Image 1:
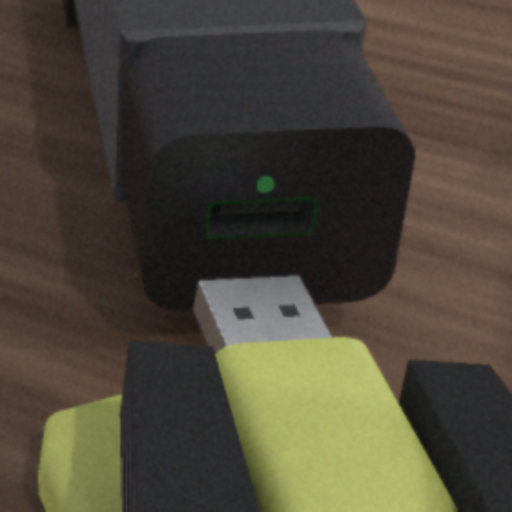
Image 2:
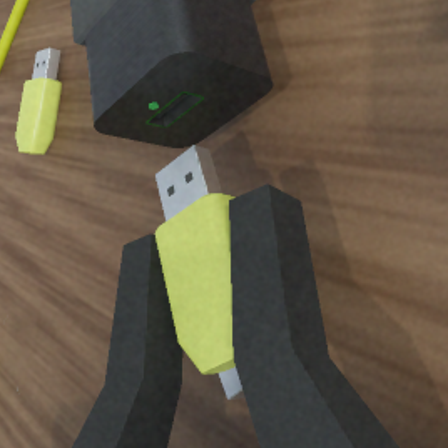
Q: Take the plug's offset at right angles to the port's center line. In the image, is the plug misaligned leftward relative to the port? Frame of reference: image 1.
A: Yes
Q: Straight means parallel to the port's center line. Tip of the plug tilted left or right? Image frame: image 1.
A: Left
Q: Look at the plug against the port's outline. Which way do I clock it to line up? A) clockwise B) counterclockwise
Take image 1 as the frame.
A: B
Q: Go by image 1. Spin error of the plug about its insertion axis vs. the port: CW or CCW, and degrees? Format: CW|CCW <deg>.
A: CW 6
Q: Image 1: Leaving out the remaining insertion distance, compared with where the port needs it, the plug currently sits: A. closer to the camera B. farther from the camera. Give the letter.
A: B
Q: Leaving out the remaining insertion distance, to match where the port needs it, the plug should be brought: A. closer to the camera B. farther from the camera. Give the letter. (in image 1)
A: A
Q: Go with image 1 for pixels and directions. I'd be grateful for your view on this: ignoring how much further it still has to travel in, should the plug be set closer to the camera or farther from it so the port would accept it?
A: closer
